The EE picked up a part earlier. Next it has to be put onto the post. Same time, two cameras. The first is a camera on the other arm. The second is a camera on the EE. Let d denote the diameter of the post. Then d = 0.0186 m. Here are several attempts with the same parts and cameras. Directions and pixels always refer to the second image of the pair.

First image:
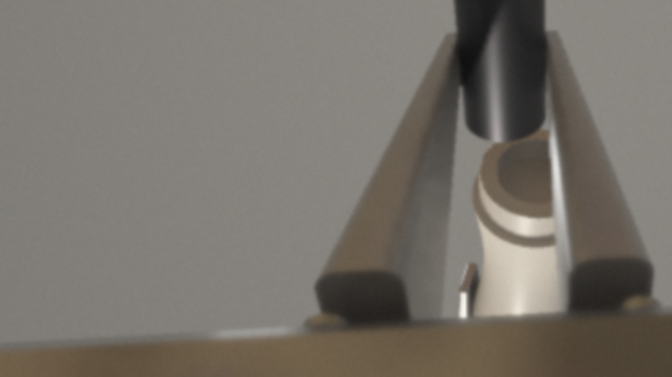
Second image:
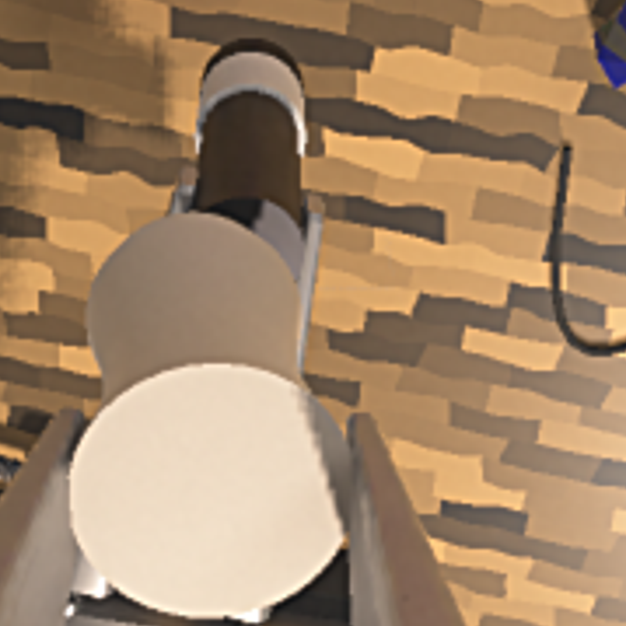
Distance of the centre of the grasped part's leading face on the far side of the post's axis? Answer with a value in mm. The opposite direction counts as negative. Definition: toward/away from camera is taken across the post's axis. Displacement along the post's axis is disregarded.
1.7
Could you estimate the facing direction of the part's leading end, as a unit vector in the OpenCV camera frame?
[-0.15, -0.42, 0.89]

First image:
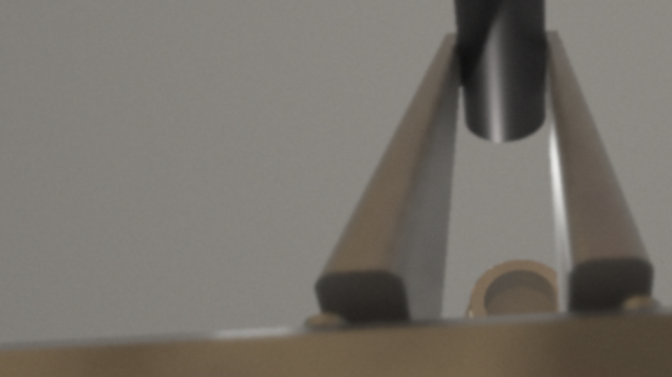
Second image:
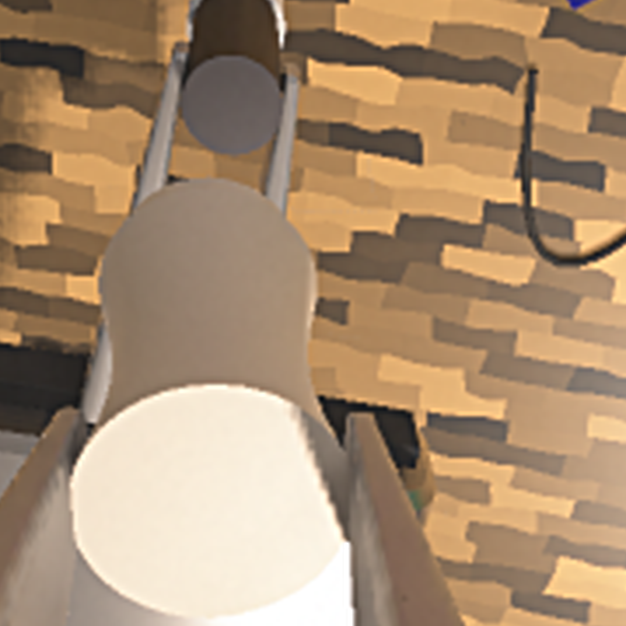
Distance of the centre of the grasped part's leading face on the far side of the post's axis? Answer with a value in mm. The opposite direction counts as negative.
4.1
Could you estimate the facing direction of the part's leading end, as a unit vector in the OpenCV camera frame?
[-0.10, -0.53, 0.84]

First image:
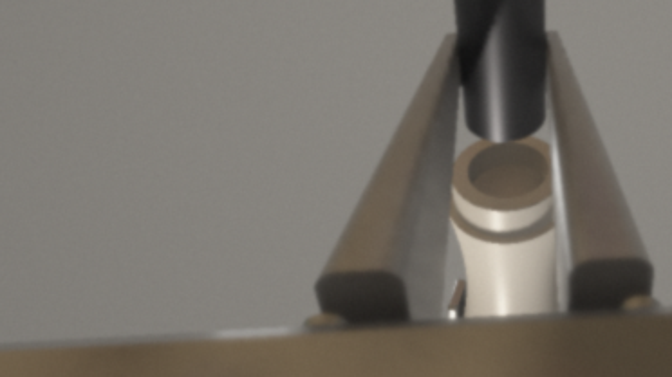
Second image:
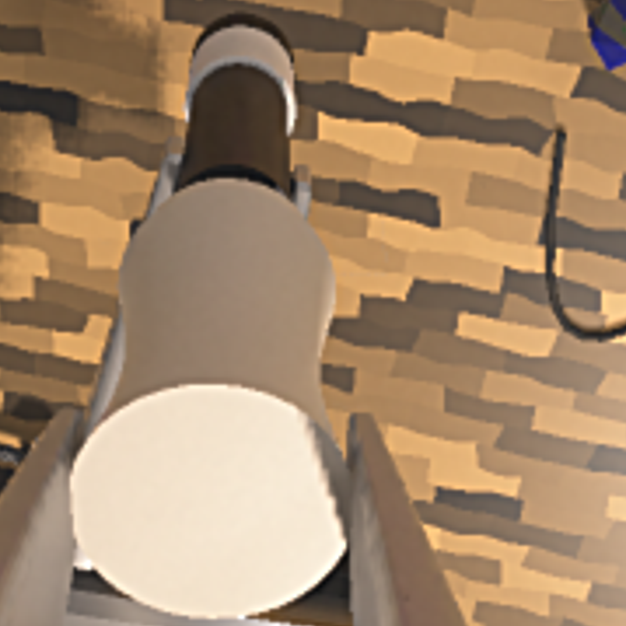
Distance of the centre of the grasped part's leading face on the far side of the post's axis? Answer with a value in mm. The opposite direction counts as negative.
0.0
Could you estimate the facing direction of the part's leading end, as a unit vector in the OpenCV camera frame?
[-0.05, -0.53, 0.85]
